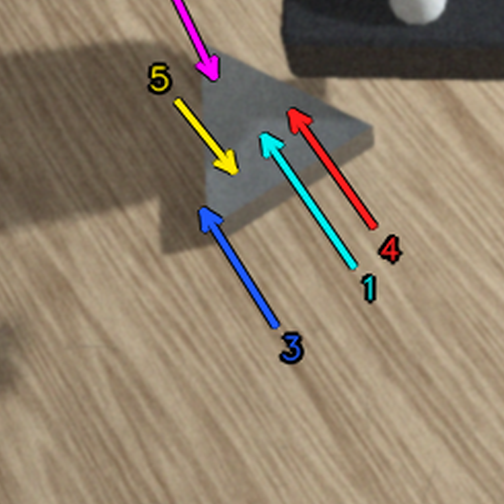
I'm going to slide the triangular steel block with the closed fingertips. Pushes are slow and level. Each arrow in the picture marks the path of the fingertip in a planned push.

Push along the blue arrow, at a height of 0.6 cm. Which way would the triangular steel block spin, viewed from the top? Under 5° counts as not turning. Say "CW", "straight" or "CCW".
CW

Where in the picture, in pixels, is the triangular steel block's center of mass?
[263, 138]
